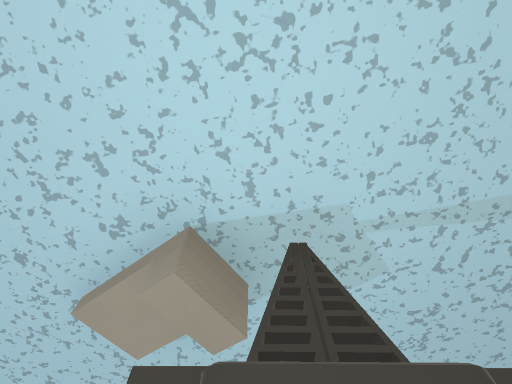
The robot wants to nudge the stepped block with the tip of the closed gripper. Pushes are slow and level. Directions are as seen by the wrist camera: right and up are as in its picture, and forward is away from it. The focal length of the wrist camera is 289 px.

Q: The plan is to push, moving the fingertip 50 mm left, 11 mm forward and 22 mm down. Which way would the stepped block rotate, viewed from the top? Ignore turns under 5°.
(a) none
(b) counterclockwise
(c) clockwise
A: a

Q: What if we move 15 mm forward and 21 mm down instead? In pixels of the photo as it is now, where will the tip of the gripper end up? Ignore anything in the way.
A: (294, 278)

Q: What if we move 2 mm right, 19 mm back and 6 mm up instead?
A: (307, 243)

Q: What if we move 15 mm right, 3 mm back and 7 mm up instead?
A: (325, 236)
